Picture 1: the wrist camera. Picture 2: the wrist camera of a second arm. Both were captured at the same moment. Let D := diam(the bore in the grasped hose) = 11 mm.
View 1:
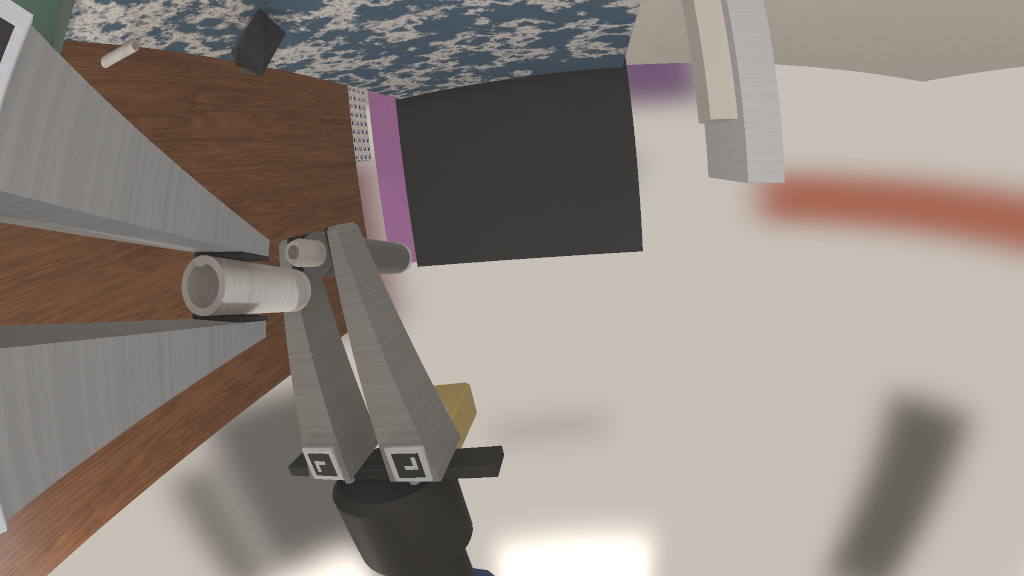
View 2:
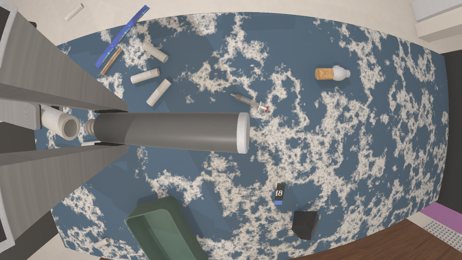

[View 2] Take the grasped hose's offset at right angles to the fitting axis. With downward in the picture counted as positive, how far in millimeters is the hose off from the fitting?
+1.5 mm

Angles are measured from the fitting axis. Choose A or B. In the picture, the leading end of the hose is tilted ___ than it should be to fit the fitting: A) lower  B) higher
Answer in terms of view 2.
A

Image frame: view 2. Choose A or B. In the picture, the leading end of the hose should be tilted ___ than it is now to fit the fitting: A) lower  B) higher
B

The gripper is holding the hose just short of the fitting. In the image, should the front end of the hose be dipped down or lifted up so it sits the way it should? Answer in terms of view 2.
up

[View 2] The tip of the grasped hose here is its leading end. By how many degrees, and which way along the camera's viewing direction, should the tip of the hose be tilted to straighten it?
2° away from the camera

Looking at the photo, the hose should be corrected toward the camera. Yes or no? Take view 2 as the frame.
No

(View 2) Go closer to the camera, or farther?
Farther.
